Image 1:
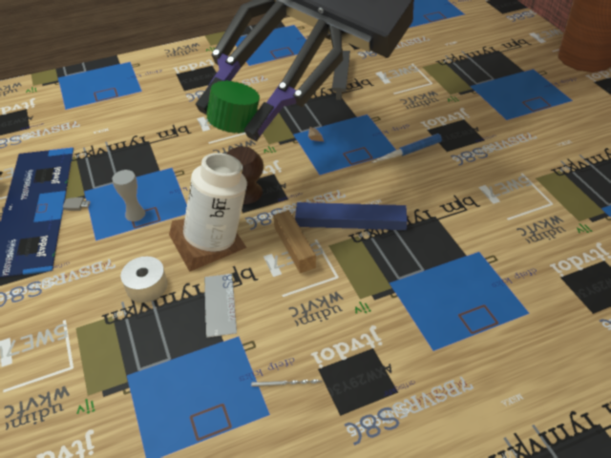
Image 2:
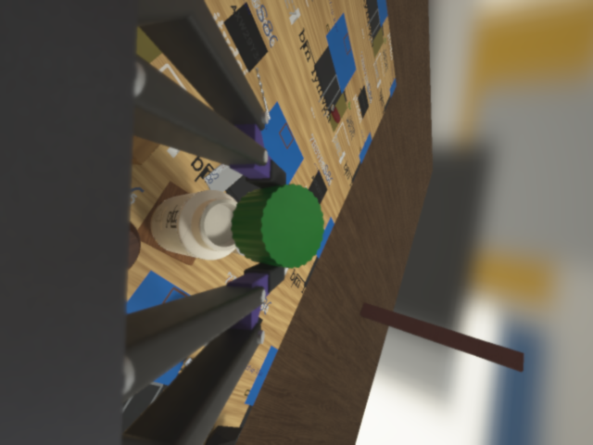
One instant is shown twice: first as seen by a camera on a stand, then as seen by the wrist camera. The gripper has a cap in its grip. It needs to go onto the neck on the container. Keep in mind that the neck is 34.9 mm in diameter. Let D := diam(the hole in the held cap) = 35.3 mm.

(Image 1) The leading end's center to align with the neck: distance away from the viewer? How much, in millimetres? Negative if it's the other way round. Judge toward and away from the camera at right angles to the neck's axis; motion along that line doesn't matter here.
0.0
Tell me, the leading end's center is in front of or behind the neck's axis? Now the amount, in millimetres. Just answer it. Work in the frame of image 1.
0.0 mm
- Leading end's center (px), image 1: (230, 120)
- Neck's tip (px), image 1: (222, 163)
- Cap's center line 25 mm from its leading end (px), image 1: (235, 93)
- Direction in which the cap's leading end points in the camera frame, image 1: [-0.24, 0.77, 0.59]
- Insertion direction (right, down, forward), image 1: [-0.24, 0.77, 0.59]
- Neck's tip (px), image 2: (225, 224)
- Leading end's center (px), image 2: (263, 225)
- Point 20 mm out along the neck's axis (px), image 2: (241, 225)
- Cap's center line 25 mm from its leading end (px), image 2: (294, 225)
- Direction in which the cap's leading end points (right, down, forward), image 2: [-0.67, 0.02, 0.74]
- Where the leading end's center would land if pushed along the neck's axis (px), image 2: (225, 224)
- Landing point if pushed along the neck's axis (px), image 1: (222, 163)
